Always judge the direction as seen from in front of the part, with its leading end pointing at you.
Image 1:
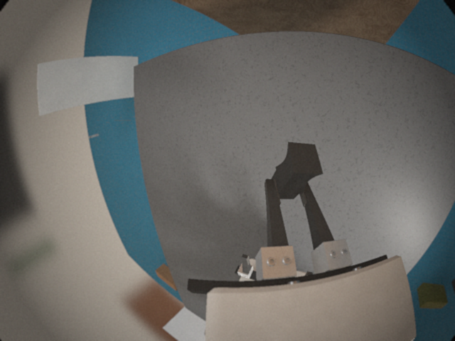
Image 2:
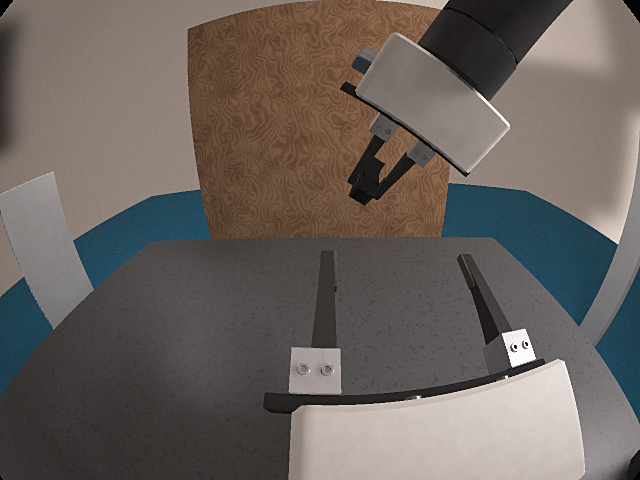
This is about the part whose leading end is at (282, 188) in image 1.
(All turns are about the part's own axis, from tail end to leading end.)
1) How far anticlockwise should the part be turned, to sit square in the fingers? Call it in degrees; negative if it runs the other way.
0
